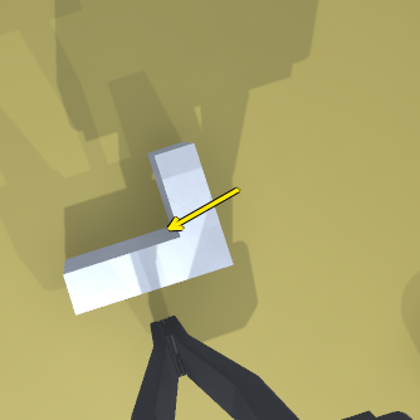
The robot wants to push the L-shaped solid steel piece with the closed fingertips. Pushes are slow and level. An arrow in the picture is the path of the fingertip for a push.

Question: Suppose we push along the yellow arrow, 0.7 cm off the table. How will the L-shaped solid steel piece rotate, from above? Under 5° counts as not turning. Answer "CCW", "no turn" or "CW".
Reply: no turn
